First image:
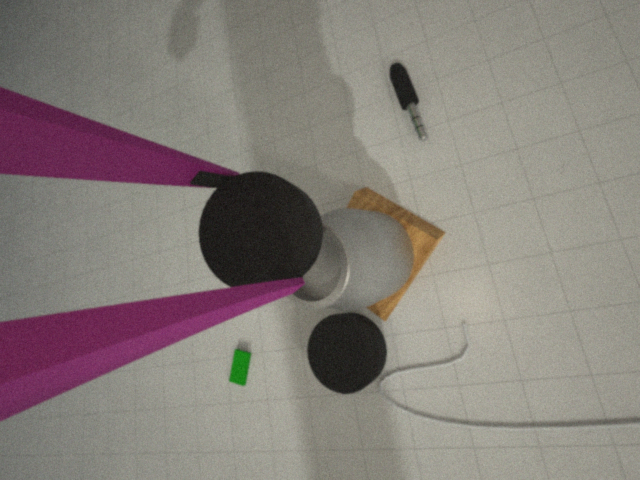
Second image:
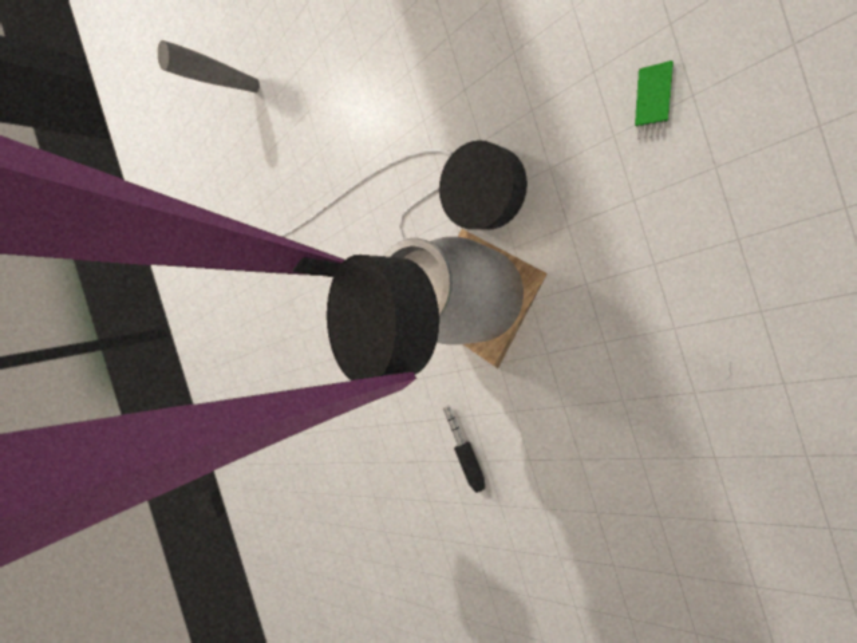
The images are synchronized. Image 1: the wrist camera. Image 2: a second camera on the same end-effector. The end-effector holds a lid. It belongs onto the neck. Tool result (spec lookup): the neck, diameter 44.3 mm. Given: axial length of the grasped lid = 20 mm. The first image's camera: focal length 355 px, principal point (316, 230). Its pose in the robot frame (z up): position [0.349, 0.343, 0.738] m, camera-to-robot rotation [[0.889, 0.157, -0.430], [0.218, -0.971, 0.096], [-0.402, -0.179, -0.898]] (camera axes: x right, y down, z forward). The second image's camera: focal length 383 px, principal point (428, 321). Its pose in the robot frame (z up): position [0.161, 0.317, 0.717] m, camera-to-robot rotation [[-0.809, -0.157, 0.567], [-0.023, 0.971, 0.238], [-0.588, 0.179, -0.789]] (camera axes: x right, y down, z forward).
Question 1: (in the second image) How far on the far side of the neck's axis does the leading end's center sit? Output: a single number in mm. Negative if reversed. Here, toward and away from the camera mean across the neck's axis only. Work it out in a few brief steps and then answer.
The second image: leading end at (399, 317), neck at (409, 284)
The first image: leading end at (270, 233), neck at (308, 264)
Let g be the gap along the axis, d the offset away from the second image's camera, and s the offset downward in the second image
s ≈ 14.8 mm
In the second image it looks 2.1 mm out along the axis: 0.55 g + 0.83 d - 0.06 s = 2.1
In the first image it looks 15.0 mm out along the axis: 0.53 g - 0.81 d - 0.24 s = 15.0
Solving: g = 20.1 mm, d = -9.7 mm
Answer: -9.7
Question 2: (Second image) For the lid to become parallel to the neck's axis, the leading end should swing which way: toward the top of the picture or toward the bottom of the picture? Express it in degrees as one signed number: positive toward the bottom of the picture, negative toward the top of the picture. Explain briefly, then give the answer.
Leading end at (399, 317)
20 mm back along its center line: (357, 320)
If it were straight, that would be at (368, 317)
The difference has a component of 4.0 px toward the bottom of the picture
At about 2.68 px/mm, that's 4.0 / 2.68 = 1.5 mm
Its rear end leans asin(1.5 / 20) = 4° that way, so its leading end points toward the top of the picture
Answer: 4
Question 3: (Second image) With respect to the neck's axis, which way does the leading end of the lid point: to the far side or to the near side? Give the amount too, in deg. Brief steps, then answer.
Leading end at (399, 317)
20 mm back along its center line: (357, 320)
If it were straight, that would be at (368, 317)
The difference has a component of 12.6 px to the far side
At about 2.09 px/mm, that's 12.6 / 2.09 = 6.0 mm
Its rear end leans asin(6.0 / 20) = 17° that way, so its leading end points to the near side
Answer: Near side, 17°
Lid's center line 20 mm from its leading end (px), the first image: (253, 231)
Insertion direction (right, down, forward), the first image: [0.51, 0.00, 0.86]
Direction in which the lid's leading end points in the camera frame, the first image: [0.22, 0.05, 0.98]
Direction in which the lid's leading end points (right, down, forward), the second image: [0.75, -0.05, 0.66]
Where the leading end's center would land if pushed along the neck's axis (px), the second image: (424, 318)
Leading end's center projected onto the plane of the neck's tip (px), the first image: (294, 233)
